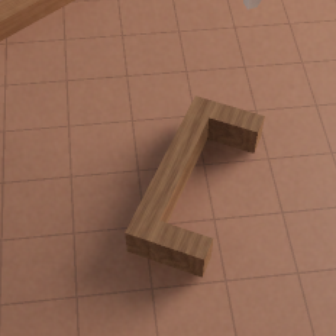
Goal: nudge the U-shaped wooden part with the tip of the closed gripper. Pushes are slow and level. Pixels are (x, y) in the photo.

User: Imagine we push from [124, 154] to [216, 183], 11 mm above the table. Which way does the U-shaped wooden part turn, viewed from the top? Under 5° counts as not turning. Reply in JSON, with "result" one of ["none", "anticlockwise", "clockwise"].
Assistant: {"result": "clockwise"}
